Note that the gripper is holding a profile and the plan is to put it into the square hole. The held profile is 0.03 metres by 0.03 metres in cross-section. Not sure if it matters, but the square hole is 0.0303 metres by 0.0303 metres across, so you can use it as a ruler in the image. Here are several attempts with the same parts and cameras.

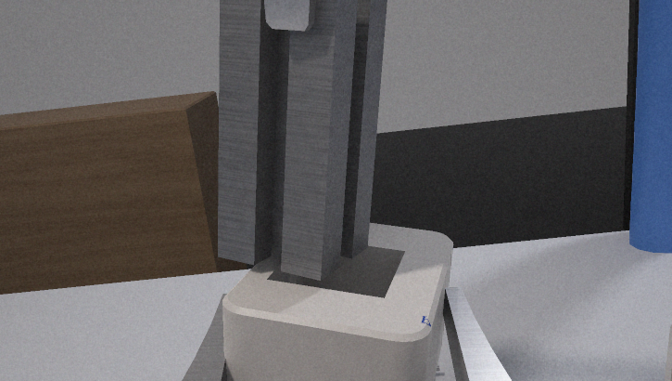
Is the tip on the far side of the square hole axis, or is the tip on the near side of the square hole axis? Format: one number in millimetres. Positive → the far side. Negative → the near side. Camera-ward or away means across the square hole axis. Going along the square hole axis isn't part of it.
4.0

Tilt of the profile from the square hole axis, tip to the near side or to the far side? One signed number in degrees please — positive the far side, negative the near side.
-4

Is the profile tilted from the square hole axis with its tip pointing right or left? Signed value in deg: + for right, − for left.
-1

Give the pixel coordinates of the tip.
x=296, y=252

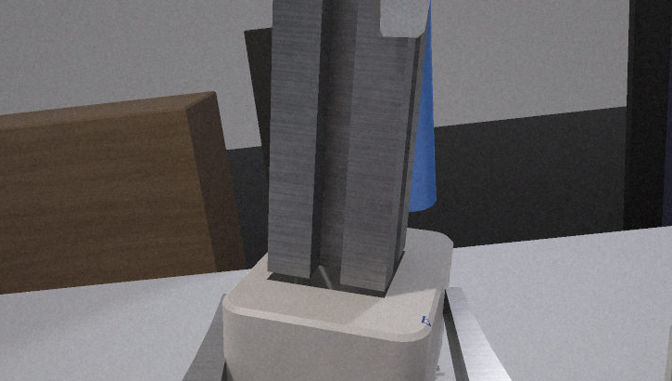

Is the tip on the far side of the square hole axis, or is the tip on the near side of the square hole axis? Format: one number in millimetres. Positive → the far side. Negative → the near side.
0.1

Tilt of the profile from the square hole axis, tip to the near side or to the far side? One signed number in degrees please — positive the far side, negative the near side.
0

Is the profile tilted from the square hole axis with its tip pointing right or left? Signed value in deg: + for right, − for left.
-1

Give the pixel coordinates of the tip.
x=340, y=258

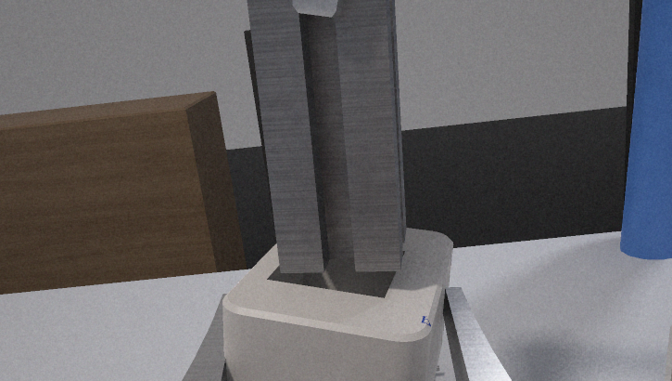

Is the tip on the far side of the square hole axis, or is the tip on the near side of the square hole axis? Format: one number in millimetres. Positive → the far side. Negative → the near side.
1.2

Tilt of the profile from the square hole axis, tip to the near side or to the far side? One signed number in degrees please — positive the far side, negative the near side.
-2

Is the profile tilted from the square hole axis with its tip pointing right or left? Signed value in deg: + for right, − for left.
7

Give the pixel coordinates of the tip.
x=347, y=249

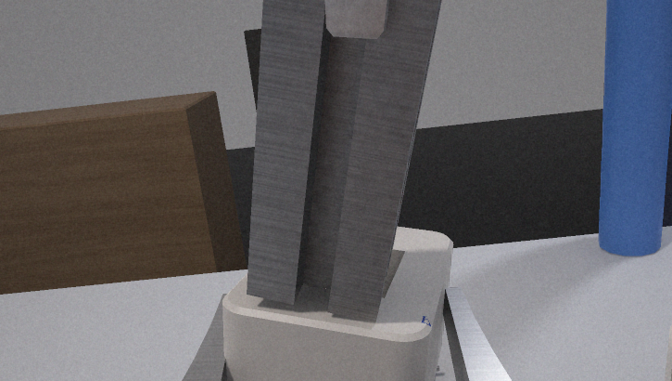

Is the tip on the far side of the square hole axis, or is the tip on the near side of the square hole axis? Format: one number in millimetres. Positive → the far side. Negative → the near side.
-13.9

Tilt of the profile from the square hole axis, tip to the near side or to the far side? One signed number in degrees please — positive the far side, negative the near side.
10

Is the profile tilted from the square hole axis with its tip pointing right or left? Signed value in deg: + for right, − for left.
-5

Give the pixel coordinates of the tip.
x=324, y=271

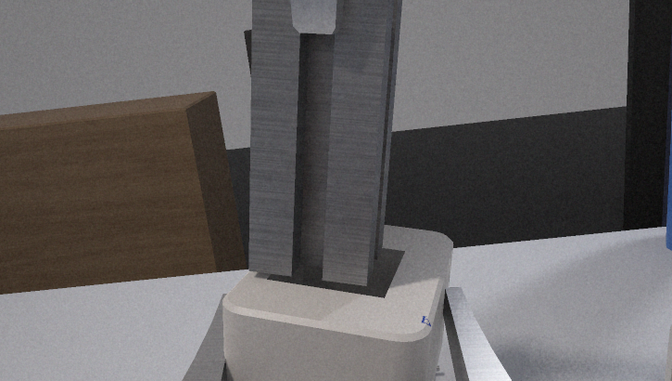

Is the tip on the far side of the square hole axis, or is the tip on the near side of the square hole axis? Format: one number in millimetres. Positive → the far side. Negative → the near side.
1.4

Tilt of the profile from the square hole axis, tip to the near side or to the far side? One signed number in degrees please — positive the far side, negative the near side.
-3

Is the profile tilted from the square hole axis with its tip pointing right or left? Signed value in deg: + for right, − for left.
-1

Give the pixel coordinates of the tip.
x=320, y=257

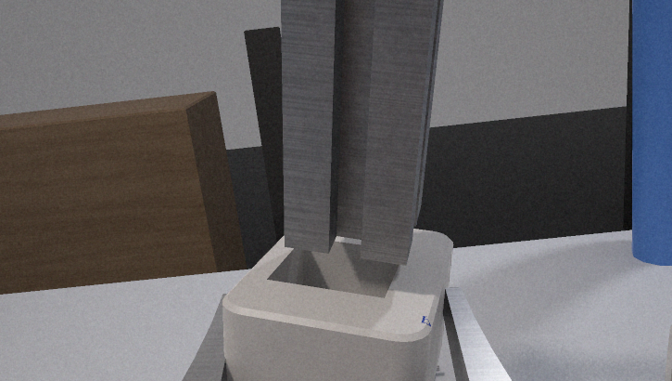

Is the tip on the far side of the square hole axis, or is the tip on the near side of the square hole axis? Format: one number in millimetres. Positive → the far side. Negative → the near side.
-1.0

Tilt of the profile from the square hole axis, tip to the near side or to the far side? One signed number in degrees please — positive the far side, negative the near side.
10

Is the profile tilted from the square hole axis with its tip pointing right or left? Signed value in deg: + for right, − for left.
0

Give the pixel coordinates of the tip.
x=357, y=225
